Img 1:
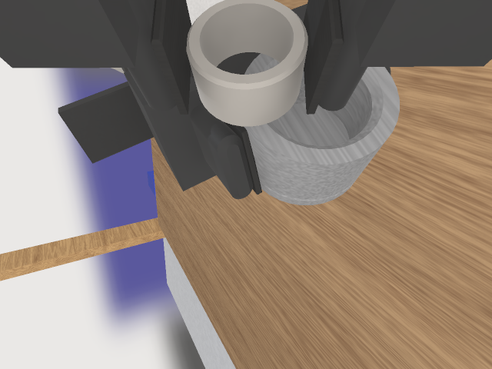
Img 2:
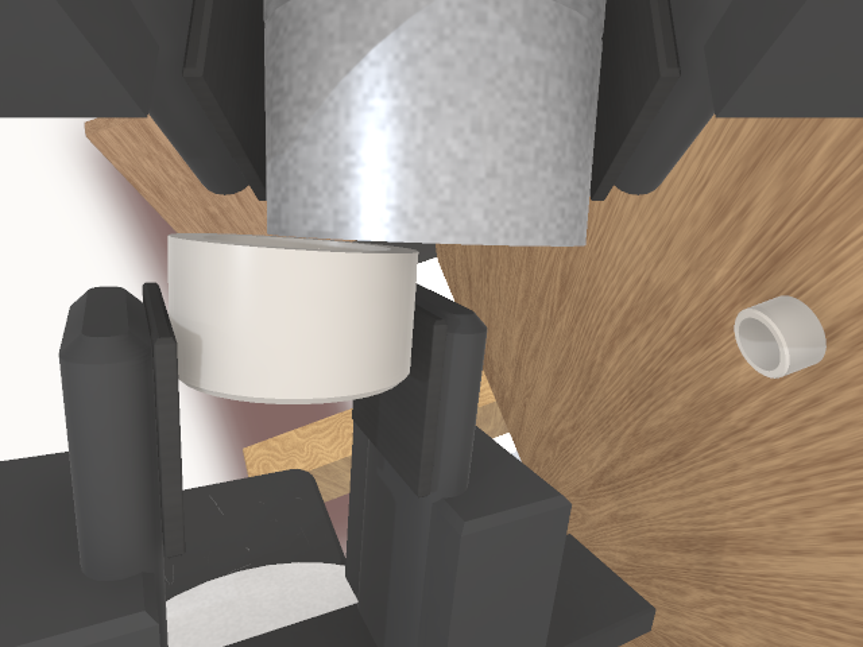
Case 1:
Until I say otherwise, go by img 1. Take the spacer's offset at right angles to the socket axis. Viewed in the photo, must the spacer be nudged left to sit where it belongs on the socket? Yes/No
No
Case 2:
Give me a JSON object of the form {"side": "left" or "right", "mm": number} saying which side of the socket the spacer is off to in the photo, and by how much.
{"side": "left", "mm": 17.7}
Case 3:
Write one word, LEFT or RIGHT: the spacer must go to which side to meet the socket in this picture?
RIGHT
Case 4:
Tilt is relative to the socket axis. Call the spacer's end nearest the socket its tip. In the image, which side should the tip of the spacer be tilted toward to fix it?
Left
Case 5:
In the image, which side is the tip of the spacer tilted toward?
Right
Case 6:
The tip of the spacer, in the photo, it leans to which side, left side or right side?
right
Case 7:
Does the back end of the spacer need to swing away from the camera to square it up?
Yes
